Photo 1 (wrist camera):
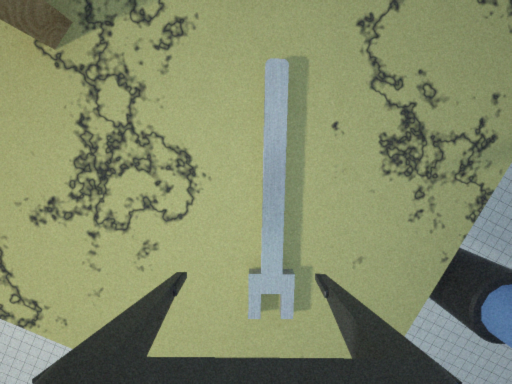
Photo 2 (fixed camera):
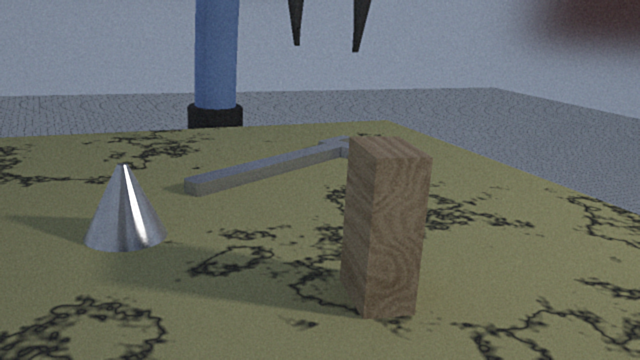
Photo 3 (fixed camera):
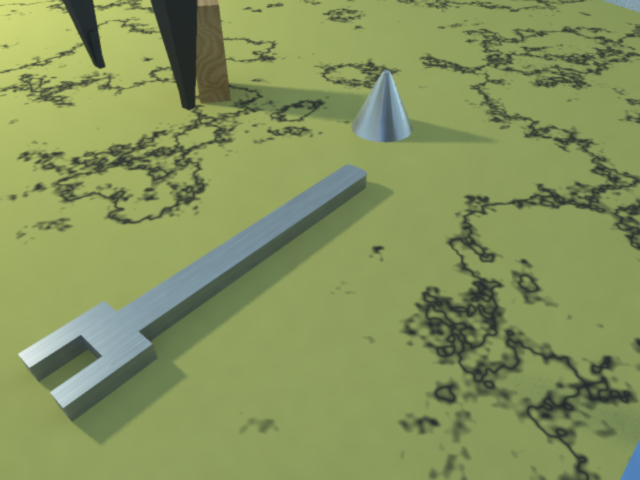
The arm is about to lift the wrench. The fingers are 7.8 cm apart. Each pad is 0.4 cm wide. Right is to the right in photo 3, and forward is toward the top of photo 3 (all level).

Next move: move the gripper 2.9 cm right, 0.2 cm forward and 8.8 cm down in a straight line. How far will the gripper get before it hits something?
All the way
